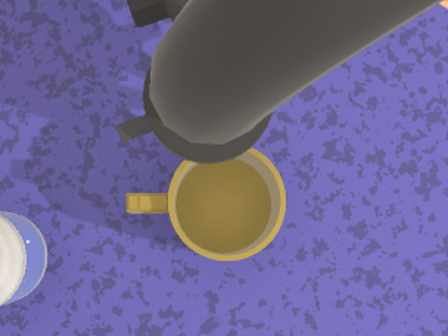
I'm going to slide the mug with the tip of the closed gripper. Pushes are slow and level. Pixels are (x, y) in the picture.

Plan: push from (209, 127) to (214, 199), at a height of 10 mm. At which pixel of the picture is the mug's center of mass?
(215, 203)

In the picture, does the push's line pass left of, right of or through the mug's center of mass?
Through it

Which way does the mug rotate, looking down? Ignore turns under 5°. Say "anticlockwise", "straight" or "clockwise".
straight
